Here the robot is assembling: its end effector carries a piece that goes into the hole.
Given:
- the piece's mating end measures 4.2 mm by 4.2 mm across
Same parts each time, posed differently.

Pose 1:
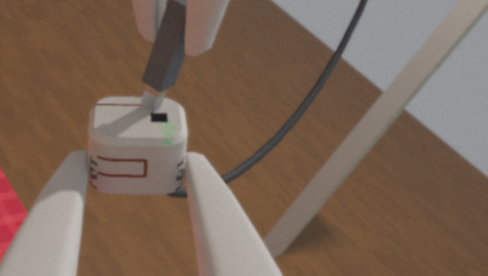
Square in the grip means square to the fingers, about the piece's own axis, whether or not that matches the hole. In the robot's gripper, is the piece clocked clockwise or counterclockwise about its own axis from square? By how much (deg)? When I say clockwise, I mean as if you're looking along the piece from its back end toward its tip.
Counterclockwise, 1 degree

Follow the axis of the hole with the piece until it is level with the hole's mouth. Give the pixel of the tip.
(150, 108)

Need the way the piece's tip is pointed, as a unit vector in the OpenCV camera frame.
[-0.27, 0.86, 0.43]

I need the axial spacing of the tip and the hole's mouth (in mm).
0.8 mm

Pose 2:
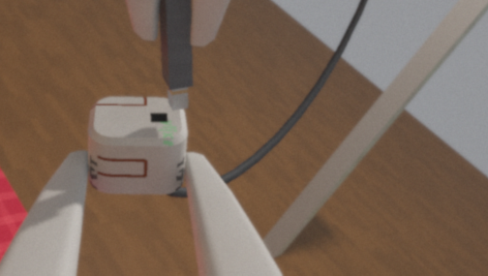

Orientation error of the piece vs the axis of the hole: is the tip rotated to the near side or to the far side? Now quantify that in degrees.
Far side, 1 degree

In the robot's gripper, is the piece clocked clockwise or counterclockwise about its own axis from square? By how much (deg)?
Counterclockwise, 25 degrees

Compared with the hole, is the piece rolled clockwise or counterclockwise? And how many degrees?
Counterclockwise, 12 degrees

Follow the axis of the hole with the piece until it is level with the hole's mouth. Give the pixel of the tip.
(177, 118)

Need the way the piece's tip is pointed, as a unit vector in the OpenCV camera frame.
[0.06, 0.90, 0.44]

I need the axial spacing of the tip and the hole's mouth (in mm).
3.9 mm

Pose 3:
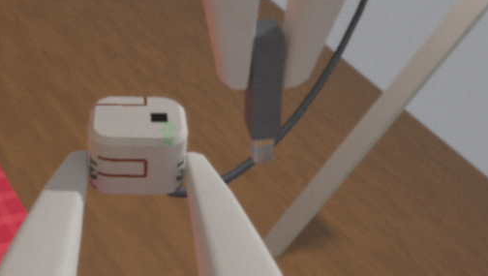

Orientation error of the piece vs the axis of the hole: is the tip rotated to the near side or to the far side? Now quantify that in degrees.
Far side, 1 degree

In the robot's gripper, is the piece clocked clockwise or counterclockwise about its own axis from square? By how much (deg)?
Clockwise, 4 degrees

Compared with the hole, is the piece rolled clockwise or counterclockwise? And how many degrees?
Counterclockwise, 3 degrees

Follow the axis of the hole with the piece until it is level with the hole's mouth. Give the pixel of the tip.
(258, 177)

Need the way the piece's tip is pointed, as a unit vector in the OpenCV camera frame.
[0.07, 0.90, 0.44]

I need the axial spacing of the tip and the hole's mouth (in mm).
5.5 mm

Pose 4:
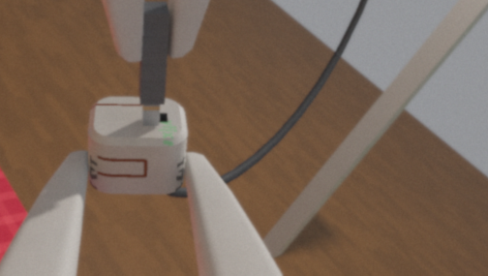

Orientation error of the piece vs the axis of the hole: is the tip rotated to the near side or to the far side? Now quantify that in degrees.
0 degrees

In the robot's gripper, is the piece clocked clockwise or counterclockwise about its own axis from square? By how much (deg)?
Clockwise, 12 degrees

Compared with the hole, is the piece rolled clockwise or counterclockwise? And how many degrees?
Counterclockwise, 3 degrees

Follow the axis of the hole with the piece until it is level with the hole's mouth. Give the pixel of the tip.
(150, 122)

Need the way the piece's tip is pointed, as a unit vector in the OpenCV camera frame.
[-0.03, 0.90, 0.43]

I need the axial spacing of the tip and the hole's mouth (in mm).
0.4 mm

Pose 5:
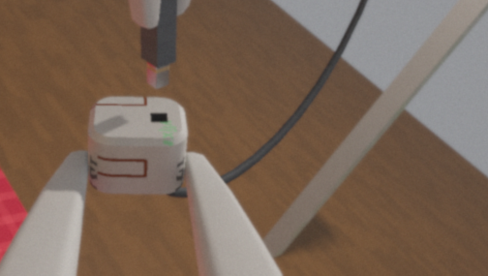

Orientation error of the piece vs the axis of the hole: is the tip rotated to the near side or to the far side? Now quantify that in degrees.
0 degrees

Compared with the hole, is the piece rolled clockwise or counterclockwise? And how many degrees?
Counterclockwise, 34 degrees

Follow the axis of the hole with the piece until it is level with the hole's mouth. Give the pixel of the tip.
(157, 102)

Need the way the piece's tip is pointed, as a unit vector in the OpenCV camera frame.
[0.01, 0.90, 0.44]

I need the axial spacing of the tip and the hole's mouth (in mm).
5.8 mm

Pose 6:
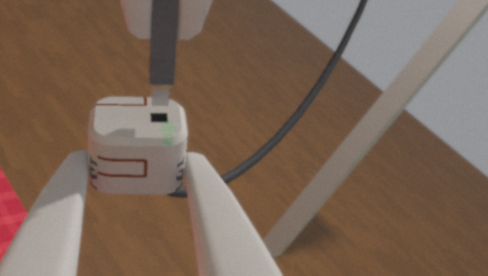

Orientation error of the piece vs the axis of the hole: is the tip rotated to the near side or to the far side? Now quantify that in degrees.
0 degrees

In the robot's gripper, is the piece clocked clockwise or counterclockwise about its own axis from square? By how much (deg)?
0 degrees

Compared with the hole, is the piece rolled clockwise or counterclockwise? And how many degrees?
0 degrees

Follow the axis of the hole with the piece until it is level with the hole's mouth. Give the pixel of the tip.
(159, 117)

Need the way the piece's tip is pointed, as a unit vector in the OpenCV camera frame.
[-0.03, 0.90, 0.44]

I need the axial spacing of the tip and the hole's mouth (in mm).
4.6 mm

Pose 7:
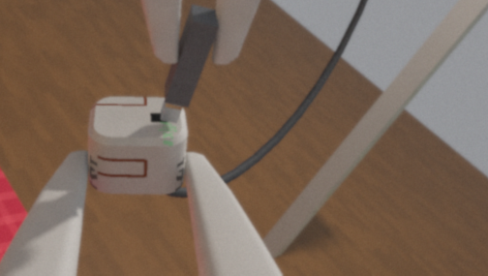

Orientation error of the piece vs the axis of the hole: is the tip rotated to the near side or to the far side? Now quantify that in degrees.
Far side, 8 degrees

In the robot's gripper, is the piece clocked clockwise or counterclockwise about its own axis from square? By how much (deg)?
Clockwise, 3 degrees

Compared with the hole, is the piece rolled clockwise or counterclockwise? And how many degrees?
Clockwise, 2 degrees

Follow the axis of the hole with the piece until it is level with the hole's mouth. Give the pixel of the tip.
(168, 122)

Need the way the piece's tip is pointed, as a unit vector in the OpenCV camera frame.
[-0.23, 0.80, 0.56]

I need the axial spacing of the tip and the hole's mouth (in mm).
1.6 mm
